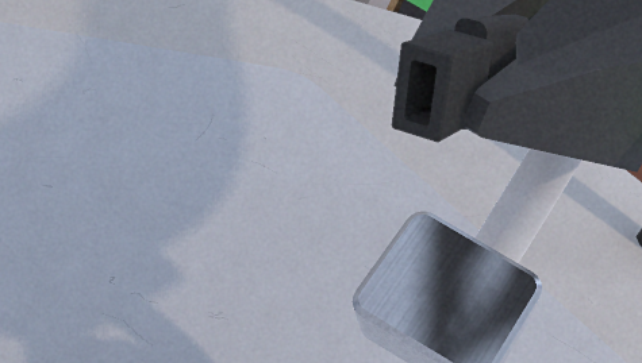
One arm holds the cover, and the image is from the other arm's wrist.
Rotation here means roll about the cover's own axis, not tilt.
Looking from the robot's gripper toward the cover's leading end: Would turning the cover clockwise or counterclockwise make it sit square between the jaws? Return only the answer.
counterclockwise
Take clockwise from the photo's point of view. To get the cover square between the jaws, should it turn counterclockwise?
no
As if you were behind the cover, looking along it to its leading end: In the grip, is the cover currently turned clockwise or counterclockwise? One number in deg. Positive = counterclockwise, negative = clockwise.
-13.6
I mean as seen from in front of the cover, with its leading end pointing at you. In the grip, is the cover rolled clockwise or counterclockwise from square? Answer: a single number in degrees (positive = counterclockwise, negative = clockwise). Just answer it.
+13.6
